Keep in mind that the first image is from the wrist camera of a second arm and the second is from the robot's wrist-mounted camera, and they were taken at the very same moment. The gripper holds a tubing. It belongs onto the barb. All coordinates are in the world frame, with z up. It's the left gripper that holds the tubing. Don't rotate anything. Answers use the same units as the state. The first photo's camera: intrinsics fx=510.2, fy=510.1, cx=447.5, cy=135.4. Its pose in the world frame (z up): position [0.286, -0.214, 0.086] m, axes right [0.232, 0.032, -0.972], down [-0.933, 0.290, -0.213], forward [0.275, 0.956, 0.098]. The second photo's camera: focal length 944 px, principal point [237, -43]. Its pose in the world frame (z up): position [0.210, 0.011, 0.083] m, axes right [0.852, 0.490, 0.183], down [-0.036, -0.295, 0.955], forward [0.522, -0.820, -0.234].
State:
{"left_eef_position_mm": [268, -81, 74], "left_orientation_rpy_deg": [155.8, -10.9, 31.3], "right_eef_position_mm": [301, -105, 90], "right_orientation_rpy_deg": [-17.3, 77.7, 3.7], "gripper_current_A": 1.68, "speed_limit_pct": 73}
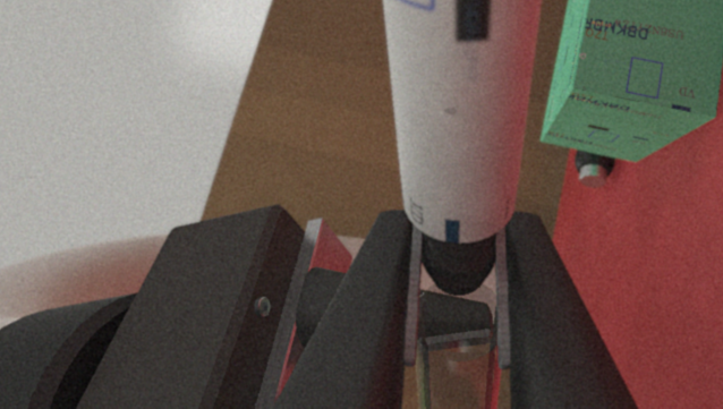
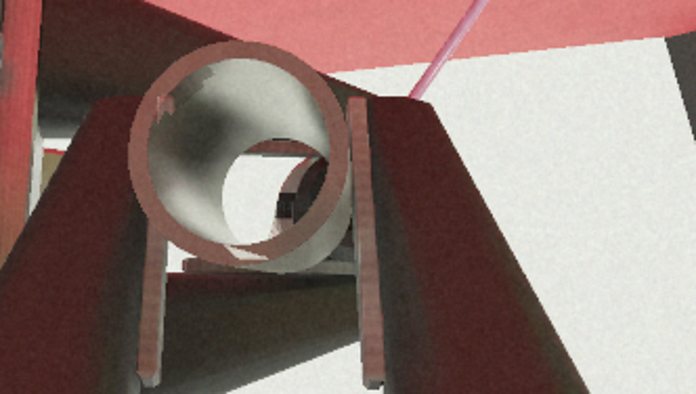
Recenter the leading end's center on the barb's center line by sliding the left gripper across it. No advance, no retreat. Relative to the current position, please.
[8, 5, 2]
